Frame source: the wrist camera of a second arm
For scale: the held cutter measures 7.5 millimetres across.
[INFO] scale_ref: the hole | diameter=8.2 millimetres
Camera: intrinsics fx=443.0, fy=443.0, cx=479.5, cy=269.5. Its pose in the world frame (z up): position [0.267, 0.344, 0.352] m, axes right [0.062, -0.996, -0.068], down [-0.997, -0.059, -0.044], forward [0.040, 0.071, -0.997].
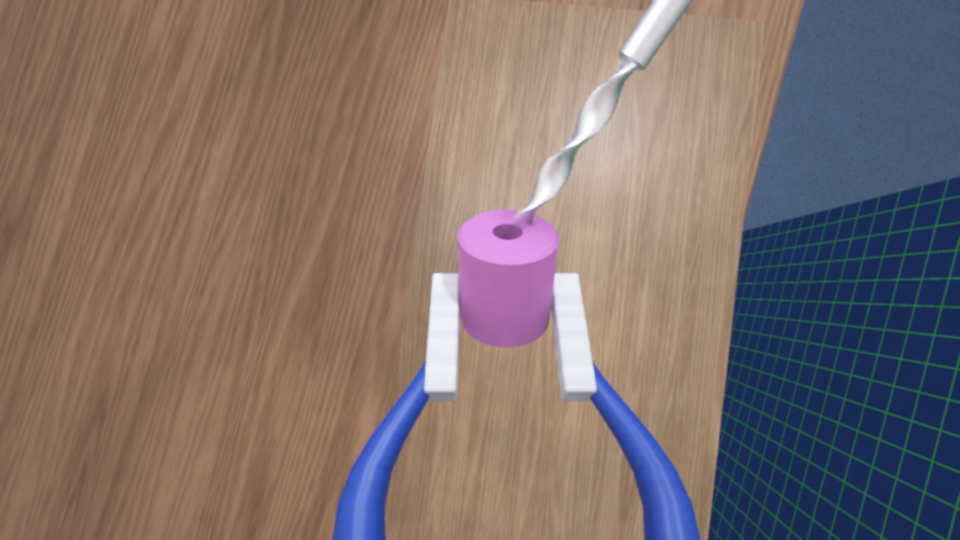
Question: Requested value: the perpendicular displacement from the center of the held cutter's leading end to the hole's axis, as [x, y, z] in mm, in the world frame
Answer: [-1.6, 3.8, 1.9]
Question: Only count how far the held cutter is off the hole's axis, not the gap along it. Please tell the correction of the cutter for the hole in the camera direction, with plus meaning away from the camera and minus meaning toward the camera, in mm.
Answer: -2 mm
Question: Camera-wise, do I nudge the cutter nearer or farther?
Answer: nearer
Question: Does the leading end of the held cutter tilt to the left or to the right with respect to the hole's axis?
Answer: left
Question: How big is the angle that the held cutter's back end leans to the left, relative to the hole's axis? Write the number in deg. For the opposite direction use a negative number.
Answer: -30
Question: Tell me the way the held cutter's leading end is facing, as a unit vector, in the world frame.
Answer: [-0.79, 0.50, -0.35]
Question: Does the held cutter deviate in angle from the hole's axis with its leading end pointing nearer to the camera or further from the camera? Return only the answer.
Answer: nearer
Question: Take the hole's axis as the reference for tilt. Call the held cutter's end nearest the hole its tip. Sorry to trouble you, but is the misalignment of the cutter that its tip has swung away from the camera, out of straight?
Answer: No
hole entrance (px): (507, 231)
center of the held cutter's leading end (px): (522, 220)
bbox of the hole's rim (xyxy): [492, 223, 523, 239]
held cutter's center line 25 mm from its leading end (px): (578, 138)
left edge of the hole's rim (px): (492, 230)
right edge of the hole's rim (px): (523, 232)
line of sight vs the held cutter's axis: 78 degrees
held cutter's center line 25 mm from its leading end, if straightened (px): (528, 127)
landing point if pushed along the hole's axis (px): (522, 227)
